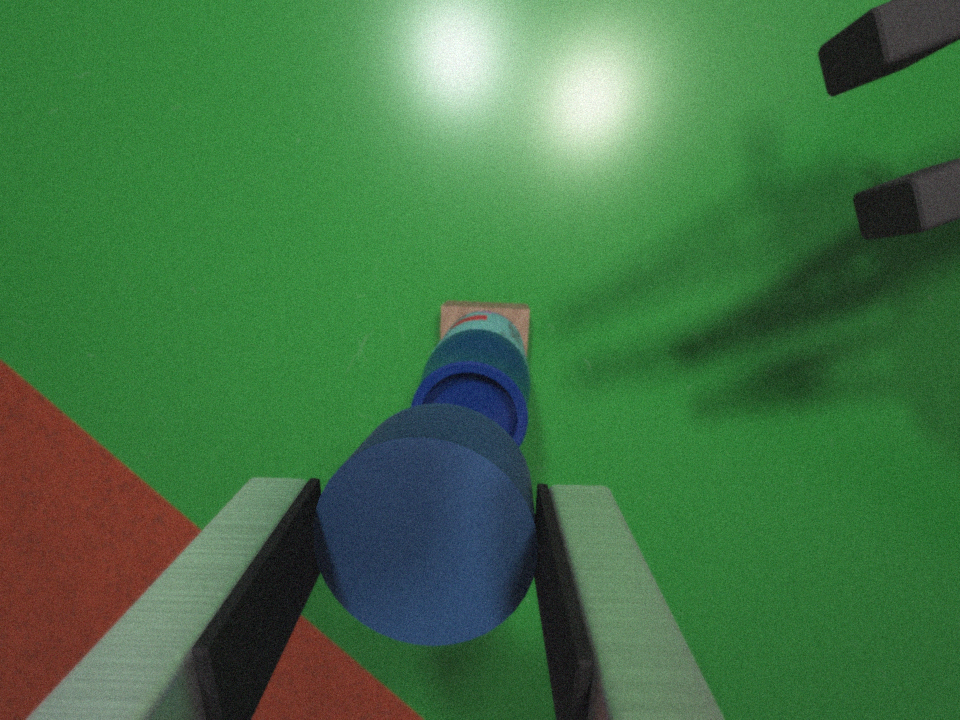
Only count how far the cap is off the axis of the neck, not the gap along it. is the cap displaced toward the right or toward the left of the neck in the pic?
toward the left
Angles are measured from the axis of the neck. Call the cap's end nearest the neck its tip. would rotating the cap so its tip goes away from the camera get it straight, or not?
no
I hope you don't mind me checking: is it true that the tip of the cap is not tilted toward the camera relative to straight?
Yes
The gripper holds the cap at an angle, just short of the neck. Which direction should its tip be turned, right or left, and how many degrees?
Left, 2 degrees
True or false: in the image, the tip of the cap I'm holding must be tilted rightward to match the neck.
False
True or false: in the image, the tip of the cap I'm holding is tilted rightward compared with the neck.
True
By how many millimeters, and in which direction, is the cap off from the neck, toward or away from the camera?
3.4 mm away from the camera
